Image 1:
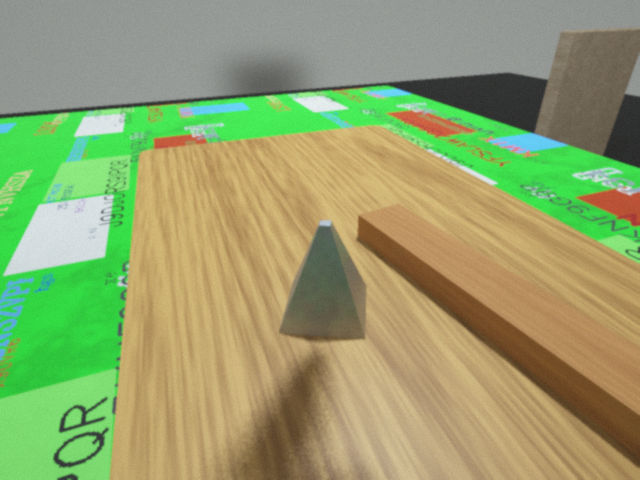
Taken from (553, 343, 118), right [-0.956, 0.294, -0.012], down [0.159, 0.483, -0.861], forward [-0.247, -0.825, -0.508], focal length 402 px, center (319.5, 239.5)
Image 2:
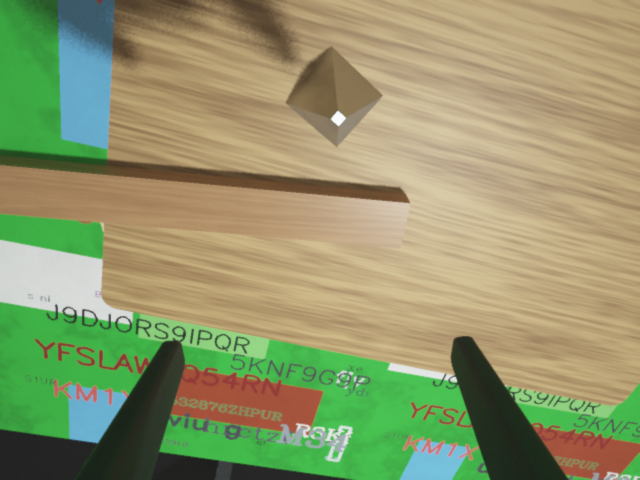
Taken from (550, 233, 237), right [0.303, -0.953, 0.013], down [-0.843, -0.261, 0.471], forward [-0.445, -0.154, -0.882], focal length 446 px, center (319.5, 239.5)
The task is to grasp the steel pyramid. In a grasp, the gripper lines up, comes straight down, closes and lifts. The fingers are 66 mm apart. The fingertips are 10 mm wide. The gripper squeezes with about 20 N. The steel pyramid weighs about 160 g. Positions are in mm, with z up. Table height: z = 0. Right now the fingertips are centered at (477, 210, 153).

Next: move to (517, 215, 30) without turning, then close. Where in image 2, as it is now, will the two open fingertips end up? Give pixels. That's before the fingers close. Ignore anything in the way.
(257, 95) and (404, 93)

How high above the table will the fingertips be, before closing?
30 mm

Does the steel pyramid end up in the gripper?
No
